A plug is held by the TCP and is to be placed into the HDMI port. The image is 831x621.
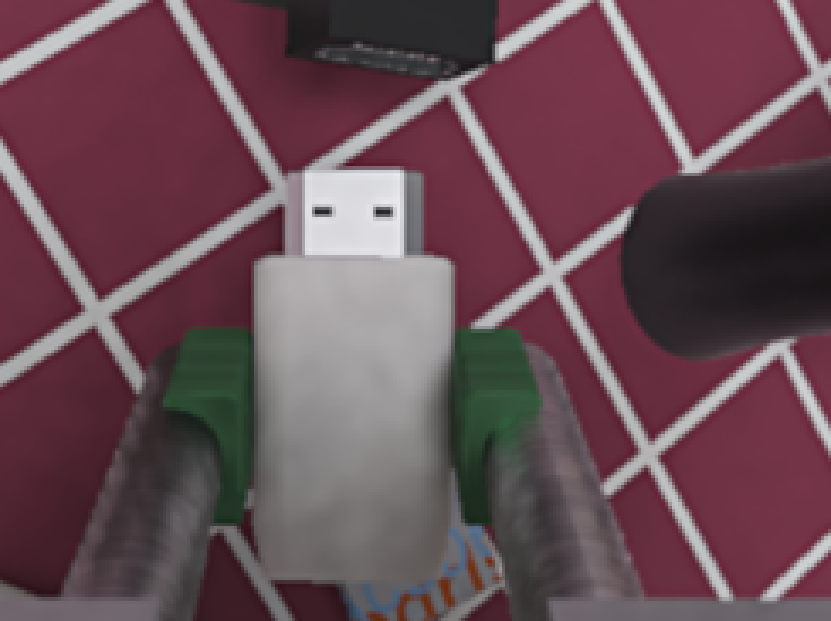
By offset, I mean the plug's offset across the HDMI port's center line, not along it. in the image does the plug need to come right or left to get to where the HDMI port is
right
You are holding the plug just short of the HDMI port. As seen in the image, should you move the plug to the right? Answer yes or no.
Yes
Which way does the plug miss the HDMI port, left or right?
left
